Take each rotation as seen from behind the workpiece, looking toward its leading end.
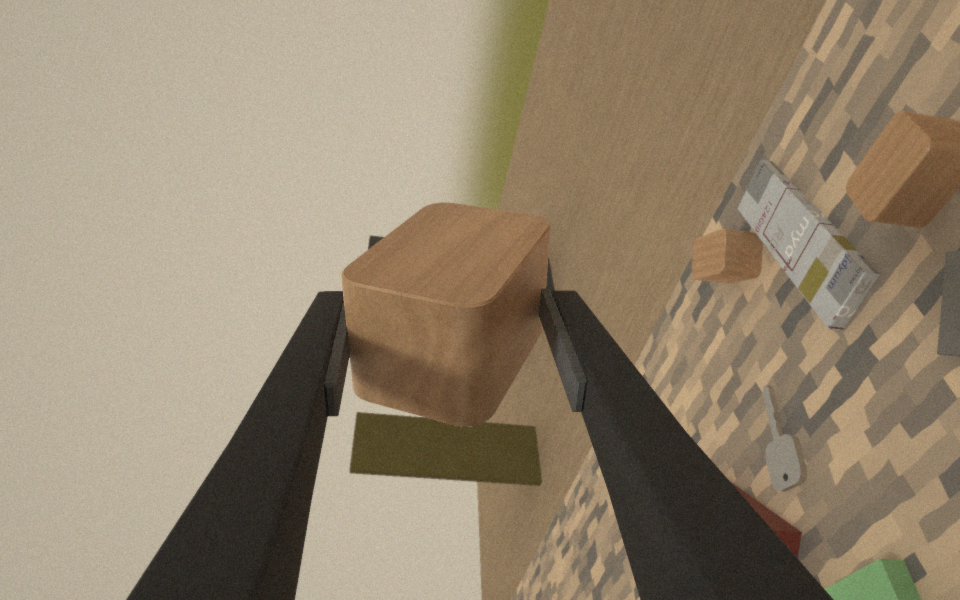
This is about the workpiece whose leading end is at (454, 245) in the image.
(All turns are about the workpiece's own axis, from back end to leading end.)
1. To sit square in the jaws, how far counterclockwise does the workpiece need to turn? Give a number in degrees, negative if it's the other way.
-26
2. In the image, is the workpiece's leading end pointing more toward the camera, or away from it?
Toward
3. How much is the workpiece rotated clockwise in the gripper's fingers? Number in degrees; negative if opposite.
-26
